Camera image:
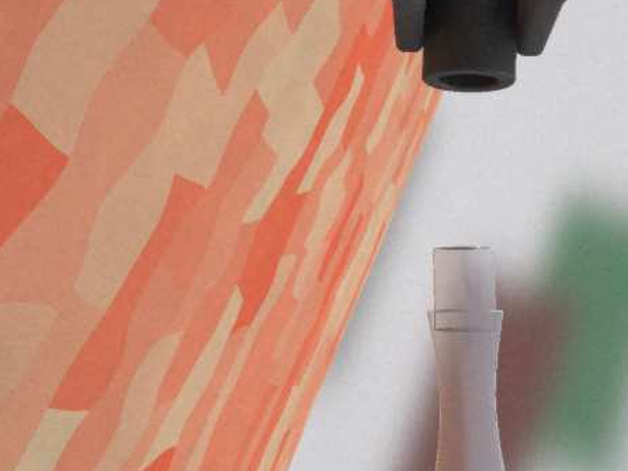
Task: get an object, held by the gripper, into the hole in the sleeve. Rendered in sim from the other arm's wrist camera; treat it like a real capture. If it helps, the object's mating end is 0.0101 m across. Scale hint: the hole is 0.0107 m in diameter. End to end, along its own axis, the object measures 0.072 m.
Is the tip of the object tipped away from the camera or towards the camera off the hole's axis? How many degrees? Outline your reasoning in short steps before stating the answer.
Tip at (462, 248)
30 mm back along its center line: (468, 441)
If it were straight, that would be at (456, 435)
The difference has a component of 6.0 px towards the camera
At about 2.24 px/mm, that's 6.0 / 2.24 = 2.7 mm
Its rear end leans asin(2.7 / 30) = 5° that way, so its tip points away from the camera
Answer: Away, 5°

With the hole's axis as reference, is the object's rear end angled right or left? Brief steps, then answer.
Tip at (462, 248)
30 mm back along its center line: (468, 441)
If it were straight, that would be at (456, 435)
The difference has a component of 12.4 px right
At about 6.33 px/mm, that's 12.4 / 6.33 = 2.0 mm
Its rear end leans asin(2.0 / 30) = 4° that way, so its tip points left
Answer: Right

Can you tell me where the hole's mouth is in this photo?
(468, 82)

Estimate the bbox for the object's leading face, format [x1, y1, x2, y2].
[434, 246, 491, 249]

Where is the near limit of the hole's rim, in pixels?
(468, 74)

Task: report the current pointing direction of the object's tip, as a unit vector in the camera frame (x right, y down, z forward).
[0.00, -0.97, 0.24]

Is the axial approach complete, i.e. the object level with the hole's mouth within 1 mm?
No

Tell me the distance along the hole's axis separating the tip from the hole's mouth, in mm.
29.0 mm
